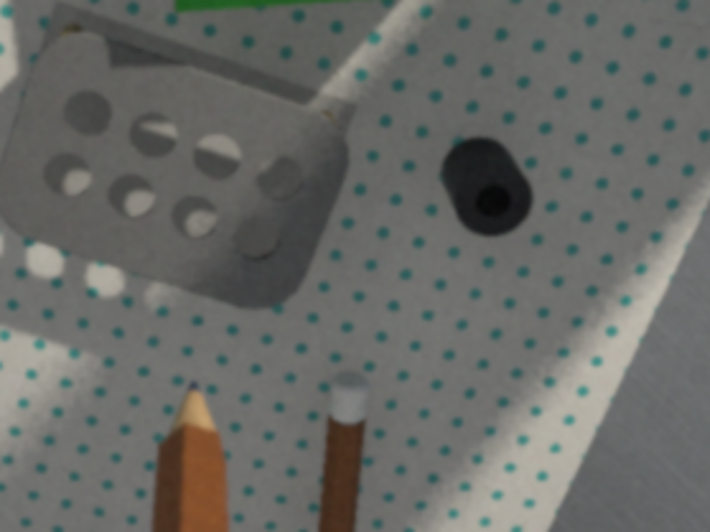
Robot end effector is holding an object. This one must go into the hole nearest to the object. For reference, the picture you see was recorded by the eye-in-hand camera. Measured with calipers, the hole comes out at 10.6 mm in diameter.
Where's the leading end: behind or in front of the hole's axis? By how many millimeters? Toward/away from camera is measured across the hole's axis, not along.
0.1 mm behind
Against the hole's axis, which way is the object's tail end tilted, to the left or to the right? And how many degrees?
0°
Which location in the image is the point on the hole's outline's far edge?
(194, 240)
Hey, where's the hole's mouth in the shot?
(194, 217)
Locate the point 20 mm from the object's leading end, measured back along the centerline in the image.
(192, 444)
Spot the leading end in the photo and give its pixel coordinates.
(193, 383)
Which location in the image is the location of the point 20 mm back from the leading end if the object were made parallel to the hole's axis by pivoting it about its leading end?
(193, 450)
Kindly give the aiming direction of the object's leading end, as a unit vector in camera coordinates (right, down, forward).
[-0.02, -0.22, 0.98]
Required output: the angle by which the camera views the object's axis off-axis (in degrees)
25
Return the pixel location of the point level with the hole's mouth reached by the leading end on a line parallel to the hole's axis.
(194, 218)
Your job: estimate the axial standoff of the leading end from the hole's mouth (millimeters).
79.2
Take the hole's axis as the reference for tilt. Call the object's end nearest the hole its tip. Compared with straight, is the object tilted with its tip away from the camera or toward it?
It's tilted with its tip away from the camera.
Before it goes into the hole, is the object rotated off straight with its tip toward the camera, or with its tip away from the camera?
It's rotated with its tip away from the camera.
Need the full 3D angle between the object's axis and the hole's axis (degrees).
3
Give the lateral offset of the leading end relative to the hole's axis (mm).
0.1
